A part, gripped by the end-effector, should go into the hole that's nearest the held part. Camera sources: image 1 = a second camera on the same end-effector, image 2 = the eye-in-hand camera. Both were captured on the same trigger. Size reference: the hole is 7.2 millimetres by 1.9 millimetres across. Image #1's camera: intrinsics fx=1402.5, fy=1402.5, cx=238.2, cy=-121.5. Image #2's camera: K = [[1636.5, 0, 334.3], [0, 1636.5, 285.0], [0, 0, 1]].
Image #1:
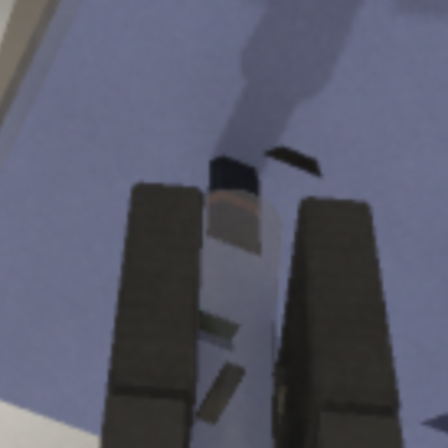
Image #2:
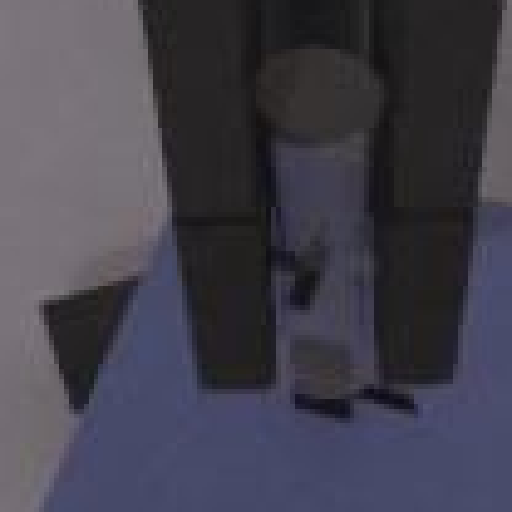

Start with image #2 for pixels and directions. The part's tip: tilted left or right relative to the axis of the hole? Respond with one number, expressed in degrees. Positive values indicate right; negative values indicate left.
+0.1
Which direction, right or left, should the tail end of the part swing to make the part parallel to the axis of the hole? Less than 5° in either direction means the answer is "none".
none
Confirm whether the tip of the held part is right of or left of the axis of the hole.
left
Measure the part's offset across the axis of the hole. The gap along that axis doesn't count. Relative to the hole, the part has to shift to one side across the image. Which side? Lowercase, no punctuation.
right
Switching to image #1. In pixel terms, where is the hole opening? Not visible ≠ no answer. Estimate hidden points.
(295, 159)
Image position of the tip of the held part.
(236, 165)
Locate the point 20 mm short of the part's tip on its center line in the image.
(236, 287)
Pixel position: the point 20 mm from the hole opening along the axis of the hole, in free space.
(303, 280)
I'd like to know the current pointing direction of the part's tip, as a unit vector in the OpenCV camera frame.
[0.00, -0.37, 0.93]
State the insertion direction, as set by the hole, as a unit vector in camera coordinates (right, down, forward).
[0.00, -0.37, 0.93]
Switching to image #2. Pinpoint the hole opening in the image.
(387, 397)
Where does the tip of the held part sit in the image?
(324, 410)
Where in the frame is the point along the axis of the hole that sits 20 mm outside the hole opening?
(393, 294)
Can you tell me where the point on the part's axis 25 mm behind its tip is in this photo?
(322, 278)
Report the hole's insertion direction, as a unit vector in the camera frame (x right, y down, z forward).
[0.00, 0.50, 0.86]
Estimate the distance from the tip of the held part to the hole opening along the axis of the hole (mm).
0.2
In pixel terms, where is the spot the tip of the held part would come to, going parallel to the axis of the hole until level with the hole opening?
(324, 411)
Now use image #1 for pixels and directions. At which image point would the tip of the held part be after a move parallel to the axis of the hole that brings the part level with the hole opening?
(236, 164)
